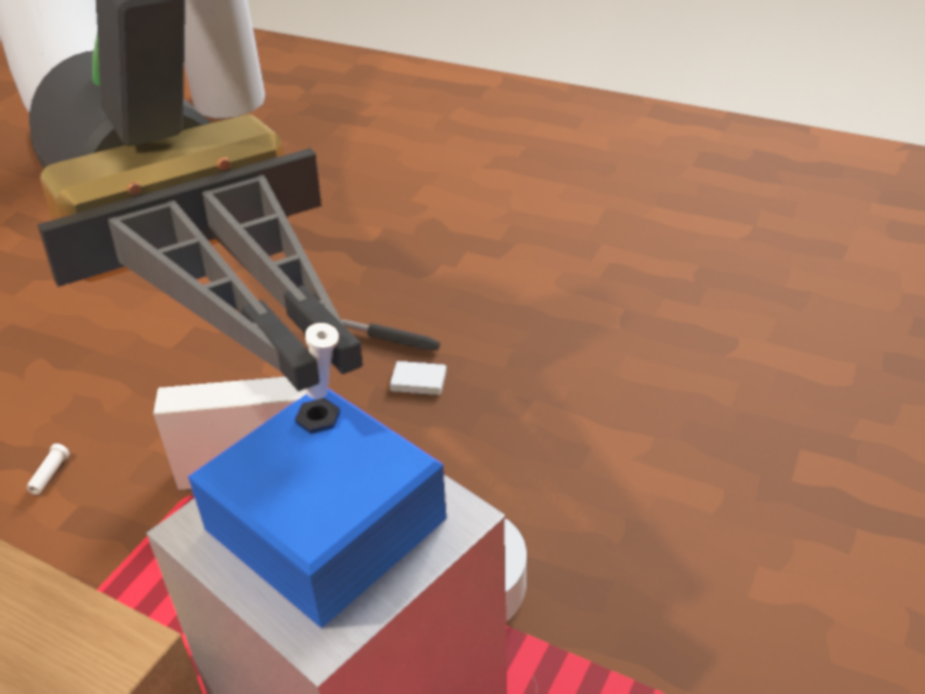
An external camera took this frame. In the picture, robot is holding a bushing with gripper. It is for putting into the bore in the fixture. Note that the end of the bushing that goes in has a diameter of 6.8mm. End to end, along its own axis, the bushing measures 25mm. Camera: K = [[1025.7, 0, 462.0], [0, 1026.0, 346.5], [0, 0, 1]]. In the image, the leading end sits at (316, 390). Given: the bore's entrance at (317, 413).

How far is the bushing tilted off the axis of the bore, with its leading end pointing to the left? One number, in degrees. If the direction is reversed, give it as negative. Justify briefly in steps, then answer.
Leading end at (316, 390)
20 mm back along its center line: (320, 347)
If it were straight, that would be at (308, 341)
The difference has a component of 11.7 px to the right
At about 3.4 px/mm, that's 11.7 / 3.4 = 3.4 mm
Its back end leans asin(3.4 / 20) = 10° that way, so its leading end points to the left
So: +10
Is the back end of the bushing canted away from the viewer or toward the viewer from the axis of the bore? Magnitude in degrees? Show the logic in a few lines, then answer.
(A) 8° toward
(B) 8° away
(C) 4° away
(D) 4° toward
Leading end at (316, 390)
20 mm back along its center line: (320, 347)
If it were straight, that would be at (308, 341)
The difference has a component of 6.2 px toward the viewer
At about 2.16 px/mm, that's 6.2 / 2.16 = 2.9 mm
Its back end leans asin(2.9 / 20) = 8° that way, so its leading end points away from the viewer
So: A
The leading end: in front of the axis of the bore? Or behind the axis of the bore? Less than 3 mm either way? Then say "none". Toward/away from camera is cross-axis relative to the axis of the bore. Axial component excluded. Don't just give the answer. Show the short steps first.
Leading end at (316, 390), bore at (317, 413)
Gap along the axis ≈ 9.1 mm
Pushed straight in, it lands at (320, 411)
Its miss has a component of 1.3 px away from the viewer
Scale that way ≈ 2.19 px/mm
Offset = 1.3 / 2.19 = 0.6 mm
So: none
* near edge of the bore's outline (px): (318, 420)
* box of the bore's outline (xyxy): [306, 405, 328, 421]
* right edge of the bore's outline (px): (328, 411)
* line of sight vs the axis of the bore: 46°
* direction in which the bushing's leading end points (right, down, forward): [-0.17, 0.67, 0.72]
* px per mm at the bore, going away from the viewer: 2.2
